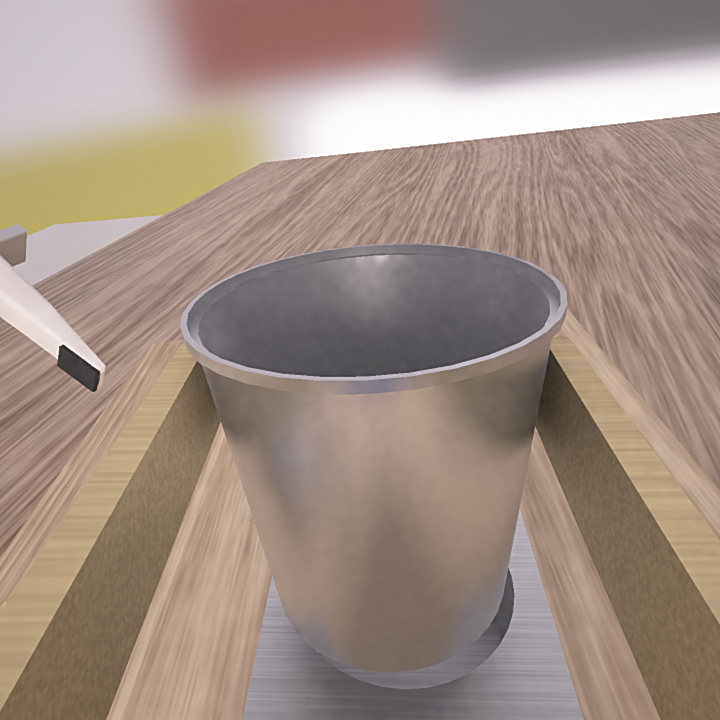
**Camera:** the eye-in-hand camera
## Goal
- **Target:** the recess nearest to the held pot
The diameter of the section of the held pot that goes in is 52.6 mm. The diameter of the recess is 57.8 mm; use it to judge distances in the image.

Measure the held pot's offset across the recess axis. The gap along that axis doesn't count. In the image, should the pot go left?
No

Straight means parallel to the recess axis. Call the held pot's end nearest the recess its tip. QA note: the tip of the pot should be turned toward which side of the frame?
Left

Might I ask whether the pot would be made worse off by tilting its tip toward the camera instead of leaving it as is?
Yes

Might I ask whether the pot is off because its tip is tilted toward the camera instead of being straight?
Yes

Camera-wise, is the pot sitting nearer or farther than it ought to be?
nearer
